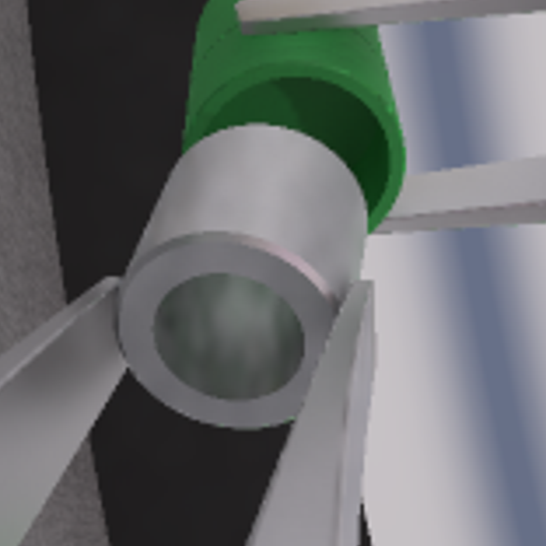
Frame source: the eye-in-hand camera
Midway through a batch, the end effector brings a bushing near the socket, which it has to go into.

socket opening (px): [294, 166]
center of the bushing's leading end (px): [264, 218]
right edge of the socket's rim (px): [390, 162]
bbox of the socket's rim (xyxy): [197, 76, 390, 249]
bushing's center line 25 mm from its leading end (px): [229, 333]
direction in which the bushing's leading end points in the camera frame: [0.00, -0.52, 0.86]
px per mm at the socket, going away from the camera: 6.6
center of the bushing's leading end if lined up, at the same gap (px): [297, 223]
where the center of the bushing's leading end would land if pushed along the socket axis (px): [263, 161]
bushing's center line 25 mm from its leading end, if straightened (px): [267, 331]
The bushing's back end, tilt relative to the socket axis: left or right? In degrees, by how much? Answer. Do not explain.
left, 9°
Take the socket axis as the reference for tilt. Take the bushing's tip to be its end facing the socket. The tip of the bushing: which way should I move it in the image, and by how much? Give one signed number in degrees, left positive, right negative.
9°
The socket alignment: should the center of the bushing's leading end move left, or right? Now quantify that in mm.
right, 4.1 mm
